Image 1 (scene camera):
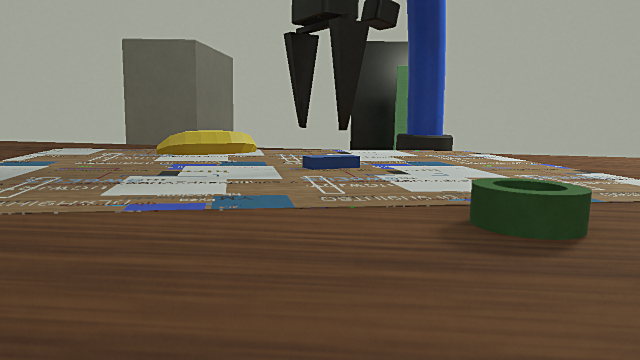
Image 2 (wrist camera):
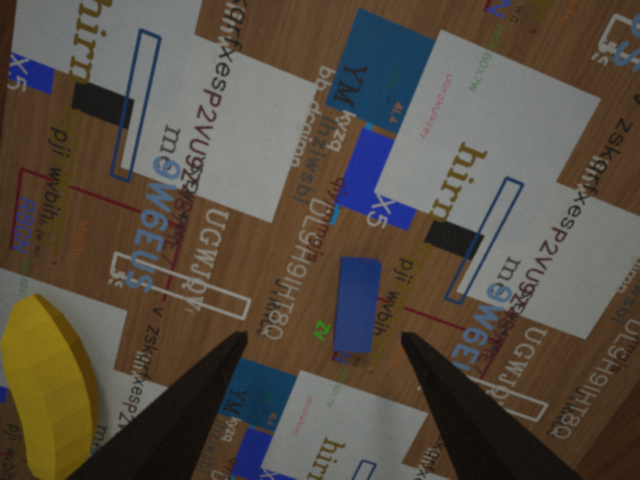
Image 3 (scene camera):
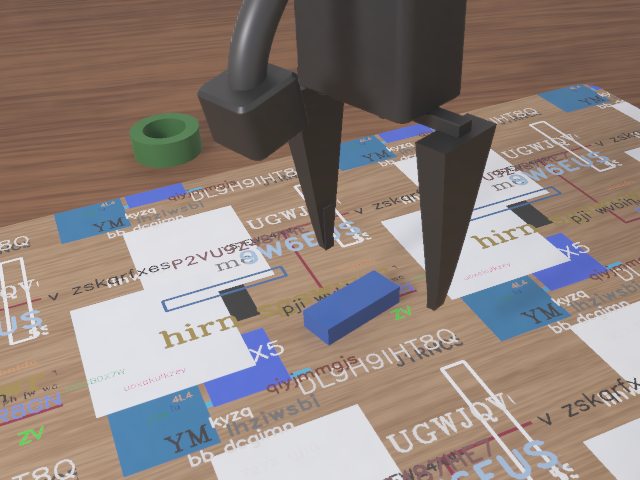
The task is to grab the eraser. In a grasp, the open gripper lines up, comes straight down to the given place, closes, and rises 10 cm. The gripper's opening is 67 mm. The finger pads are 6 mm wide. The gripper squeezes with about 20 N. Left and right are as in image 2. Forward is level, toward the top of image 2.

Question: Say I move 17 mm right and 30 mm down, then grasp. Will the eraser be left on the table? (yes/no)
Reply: no
